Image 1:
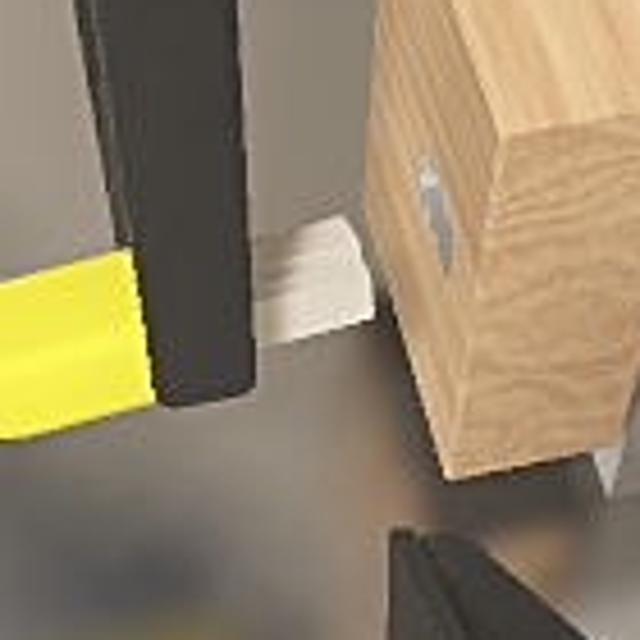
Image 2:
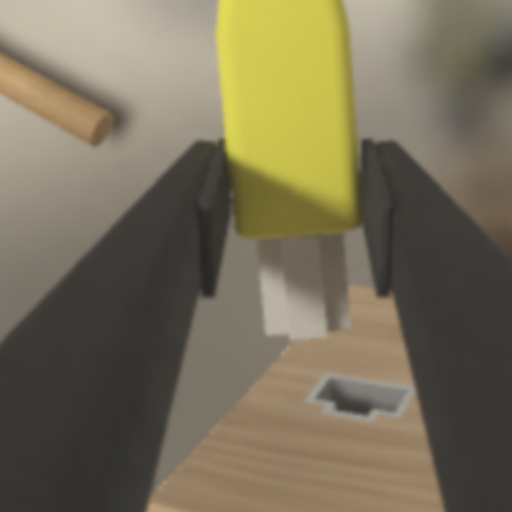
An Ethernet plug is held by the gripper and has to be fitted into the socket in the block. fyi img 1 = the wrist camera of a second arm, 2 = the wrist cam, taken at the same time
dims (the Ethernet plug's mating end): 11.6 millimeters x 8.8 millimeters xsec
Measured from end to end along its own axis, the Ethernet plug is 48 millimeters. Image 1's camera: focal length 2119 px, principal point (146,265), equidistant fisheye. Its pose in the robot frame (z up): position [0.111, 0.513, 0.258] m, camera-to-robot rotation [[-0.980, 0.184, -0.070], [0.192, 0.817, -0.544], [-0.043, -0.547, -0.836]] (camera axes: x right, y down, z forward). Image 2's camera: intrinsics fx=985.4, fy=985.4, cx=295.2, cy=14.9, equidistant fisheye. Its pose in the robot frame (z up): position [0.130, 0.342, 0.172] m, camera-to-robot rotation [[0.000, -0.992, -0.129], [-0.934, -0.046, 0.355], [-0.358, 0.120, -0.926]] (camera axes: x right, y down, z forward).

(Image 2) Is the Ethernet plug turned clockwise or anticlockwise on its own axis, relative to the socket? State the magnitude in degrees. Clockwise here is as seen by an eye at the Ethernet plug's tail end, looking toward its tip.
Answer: 21.0 degrees anticlockwise
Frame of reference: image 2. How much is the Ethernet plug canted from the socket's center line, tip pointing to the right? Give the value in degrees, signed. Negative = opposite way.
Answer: 4.7
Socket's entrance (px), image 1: (435,211)
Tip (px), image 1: (356,266)
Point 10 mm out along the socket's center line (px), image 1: (353,226)
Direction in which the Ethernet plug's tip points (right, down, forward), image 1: [0.96, -0.26, 0.12]
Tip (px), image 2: (308,324)
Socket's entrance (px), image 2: (361,395)
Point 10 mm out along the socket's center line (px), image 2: (363,333)
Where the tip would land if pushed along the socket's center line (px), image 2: (307,395)
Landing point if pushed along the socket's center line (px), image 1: (453,247)
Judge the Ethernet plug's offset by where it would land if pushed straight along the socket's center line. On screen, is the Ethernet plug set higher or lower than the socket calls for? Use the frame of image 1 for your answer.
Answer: lower
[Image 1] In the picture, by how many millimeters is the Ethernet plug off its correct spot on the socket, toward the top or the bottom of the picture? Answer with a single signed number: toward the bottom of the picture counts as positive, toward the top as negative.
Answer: +5 mm
